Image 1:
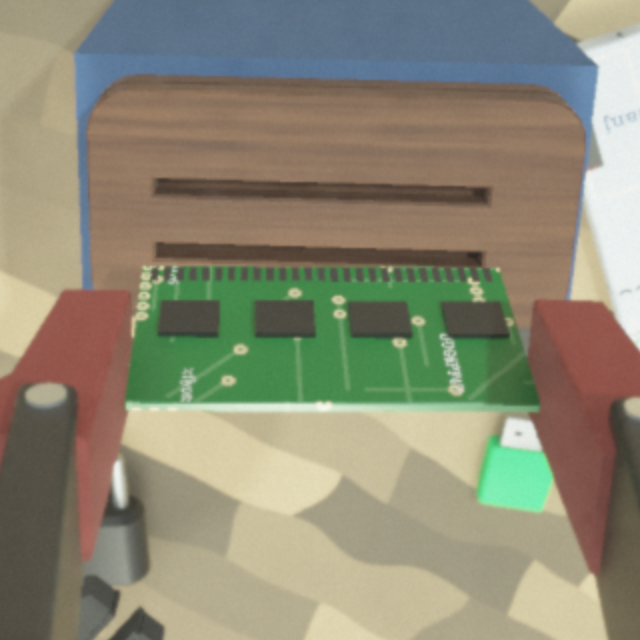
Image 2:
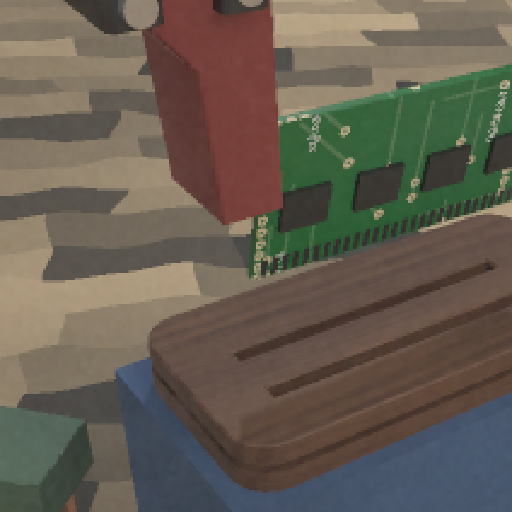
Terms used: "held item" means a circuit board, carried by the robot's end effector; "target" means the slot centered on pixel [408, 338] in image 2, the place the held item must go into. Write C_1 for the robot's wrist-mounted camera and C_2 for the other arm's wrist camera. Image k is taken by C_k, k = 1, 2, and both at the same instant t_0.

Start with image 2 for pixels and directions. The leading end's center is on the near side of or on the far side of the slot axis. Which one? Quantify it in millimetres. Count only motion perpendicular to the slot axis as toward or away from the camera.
4.5 mm to the far side
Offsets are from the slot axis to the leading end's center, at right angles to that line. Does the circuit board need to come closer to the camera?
Yes.
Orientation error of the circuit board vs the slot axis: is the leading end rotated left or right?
left
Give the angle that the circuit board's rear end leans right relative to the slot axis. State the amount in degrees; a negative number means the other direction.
9
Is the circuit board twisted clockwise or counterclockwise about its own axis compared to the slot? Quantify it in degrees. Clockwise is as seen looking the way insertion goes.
0 degrees
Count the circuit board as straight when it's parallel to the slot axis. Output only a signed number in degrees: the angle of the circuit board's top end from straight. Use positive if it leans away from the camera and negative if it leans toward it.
-9
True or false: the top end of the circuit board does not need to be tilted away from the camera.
False
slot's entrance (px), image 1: (318, 255)
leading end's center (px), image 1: (320, 270)
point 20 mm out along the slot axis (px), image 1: (321, 306)
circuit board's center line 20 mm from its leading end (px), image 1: (328, 353)
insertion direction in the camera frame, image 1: [0.03, -0.34, 0.94]
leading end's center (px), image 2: (390, 235)
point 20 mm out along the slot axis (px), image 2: (410, 244)
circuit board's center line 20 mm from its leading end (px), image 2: (410, 143)
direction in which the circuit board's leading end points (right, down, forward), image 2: [-0.23, 0.64, 0.73]
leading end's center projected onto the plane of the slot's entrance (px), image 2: (389, 323)
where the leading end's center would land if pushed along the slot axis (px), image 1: (317, 225)
